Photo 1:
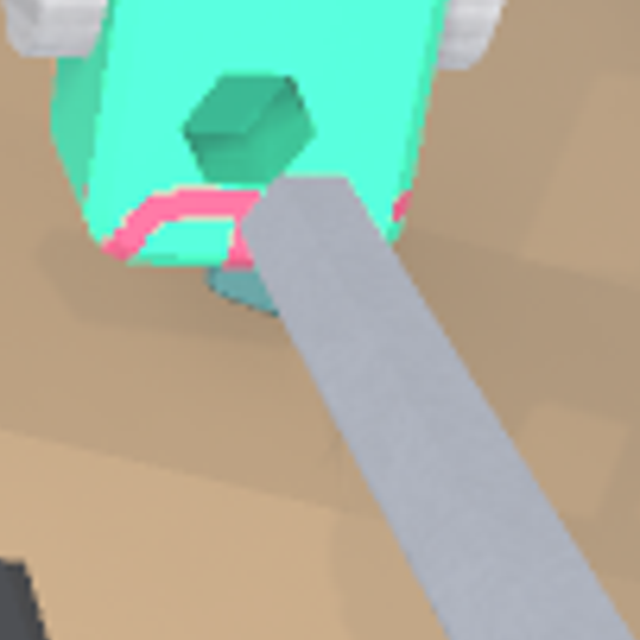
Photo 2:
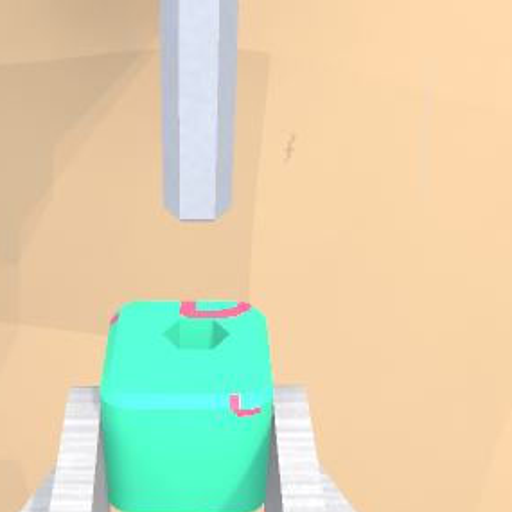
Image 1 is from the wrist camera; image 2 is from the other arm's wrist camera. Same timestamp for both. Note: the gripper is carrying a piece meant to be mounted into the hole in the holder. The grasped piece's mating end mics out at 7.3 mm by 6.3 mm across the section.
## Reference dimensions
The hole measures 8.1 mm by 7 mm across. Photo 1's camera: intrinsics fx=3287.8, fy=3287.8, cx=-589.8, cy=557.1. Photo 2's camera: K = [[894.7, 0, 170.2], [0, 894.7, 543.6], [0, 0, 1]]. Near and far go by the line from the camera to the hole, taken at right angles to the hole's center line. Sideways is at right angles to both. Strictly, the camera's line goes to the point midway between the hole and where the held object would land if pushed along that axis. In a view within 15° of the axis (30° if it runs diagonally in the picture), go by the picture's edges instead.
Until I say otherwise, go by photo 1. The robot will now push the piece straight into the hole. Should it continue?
Yes. It's lined up and straight, so push it straight in.
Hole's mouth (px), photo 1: (248, 129)
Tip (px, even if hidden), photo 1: (301, 225)
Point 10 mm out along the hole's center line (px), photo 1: (284, 193)
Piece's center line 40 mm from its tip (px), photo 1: (497, 570)
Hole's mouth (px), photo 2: (196, 333)
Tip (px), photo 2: (197, 211)
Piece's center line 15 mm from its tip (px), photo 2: (198, 55)
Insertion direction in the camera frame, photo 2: [0.01, 0.74, 0.67]
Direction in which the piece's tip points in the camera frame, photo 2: [0.01, 0.74, 0.67]
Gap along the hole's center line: 15 mm
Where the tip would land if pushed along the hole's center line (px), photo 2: (196, 333)
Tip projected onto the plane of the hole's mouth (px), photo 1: (248, 130)

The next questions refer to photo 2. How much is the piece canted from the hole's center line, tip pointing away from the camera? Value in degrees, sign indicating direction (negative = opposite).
0.1
